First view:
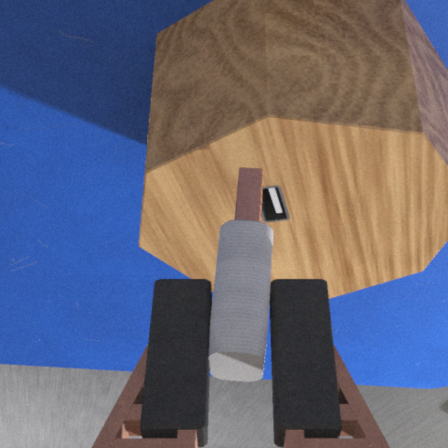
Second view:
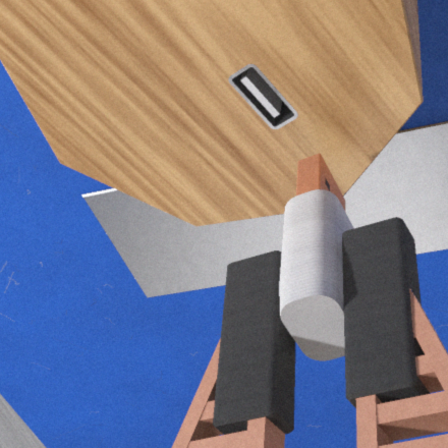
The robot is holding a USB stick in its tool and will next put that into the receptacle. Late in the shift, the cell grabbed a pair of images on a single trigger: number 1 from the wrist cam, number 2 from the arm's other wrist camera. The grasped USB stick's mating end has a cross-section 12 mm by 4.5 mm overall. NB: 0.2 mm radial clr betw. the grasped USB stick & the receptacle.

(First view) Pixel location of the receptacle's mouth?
(271, 204)
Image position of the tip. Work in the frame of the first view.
(250, 185)
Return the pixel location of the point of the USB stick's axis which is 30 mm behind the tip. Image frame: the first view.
(239, 330)
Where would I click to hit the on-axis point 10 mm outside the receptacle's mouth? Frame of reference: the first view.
(272, 243)
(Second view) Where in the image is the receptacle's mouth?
(263, 97)
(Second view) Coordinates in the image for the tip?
(322, 180)
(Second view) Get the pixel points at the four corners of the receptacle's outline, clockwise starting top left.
(230, 79), (252, 65), (295, 115), (274, 127)
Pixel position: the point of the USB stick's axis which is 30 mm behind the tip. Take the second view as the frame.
(320, 296)
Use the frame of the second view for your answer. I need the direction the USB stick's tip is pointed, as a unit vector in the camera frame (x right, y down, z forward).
[0.01, -0.62, 0.78]
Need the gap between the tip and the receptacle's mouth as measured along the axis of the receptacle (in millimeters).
6.9 mm
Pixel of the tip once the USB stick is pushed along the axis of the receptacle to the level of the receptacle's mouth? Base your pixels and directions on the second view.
(324, 158)
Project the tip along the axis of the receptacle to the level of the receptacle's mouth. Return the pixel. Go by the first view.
(250, 157)
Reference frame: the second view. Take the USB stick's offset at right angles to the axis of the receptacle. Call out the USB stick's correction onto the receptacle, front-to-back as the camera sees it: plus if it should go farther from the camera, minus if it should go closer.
-11.3 mm
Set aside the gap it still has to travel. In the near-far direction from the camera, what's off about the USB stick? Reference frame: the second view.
It's too far from the camera.
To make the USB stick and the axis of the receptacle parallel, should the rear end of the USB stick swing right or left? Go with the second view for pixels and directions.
left
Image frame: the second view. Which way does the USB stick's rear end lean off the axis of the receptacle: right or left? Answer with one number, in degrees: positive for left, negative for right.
-3
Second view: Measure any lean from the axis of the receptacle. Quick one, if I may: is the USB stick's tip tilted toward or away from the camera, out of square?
Away
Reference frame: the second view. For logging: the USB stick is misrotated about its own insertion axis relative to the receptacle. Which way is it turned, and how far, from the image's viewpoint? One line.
clockwise 13 degrees
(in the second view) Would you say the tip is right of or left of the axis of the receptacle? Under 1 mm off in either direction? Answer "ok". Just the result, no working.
right
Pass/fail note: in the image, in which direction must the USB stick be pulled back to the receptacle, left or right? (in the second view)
Left
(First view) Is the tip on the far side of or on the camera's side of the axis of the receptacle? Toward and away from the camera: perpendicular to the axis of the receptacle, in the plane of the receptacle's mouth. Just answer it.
camera's side
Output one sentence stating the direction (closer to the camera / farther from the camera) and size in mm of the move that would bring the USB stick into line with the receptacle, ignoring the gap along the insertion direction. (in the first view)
Move it 16.7 mm farther from the camera.
